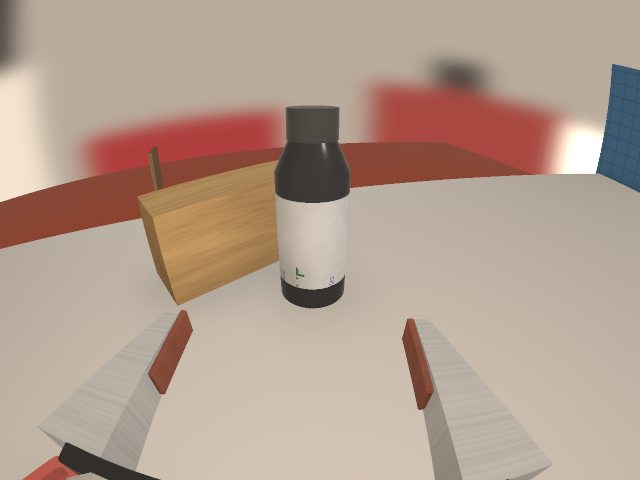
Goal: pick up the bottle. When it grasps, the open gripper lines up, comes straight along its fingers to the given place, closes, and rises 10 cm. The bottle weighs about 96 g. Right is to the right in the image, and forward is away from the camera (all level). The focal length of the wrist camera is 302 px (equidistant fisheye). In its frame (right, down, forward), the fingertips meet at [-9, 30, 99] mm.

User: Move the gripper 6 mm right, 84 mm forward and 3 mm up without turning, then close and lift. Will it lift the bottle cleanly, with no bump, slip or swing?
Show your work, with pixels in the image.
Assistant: Open fingertips: [250, 216] and [381, 218]
Their height above the table: 53 mm
Way in: clear.
The fingers overlap it by 17 mm from their tips.
Width at the pads: 40 mm
Once gripped, the pads press on it about 15° from head-on.
Weight: about 96 g
Center of mass: [312, 218]
The pads can hold that.
Answer: Yes.
